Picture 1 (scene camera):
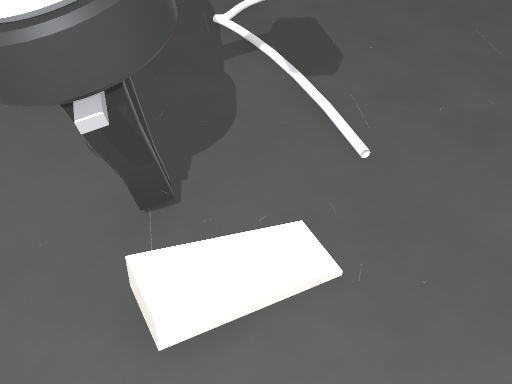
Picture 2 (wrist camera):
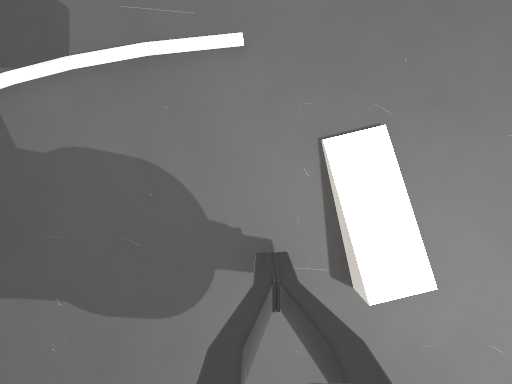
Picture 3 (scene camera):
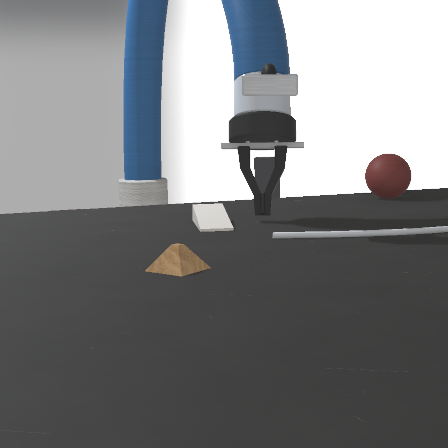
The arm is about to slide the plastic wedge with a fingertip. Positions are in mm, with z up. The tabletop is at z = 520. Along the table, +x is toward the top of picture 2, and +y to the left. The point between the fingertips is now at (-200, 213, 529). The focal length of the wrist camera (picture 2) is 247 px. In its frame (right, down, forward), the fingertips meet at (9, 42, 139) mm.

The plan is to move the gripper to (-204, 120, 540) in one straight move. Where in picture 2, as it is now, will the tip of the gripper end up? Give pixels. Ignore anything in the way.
(450, 279)

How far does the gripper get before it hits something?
About 37 mm

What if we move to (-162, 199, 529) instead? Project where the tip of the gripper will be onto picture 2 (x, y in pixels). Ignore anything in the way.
(297, 198)

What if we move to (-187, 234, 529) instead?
(235, 243)
